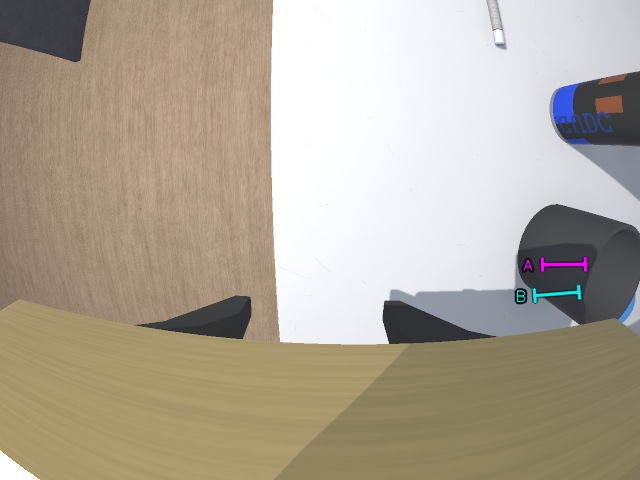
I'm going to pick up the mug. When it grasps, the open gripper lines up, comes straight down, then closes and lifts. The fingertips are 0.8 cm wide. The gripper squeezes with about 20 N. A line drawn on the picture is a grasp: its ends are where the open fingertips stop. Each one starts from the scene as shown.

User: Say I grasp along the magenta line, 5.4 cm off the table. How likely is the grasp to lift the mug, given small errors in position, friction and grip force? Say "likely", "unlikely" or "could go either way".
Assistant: likely

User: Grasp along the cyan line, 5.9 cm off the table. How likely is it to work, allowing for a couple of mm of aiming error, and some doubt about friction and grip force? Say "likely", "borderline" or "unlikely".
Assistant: likely
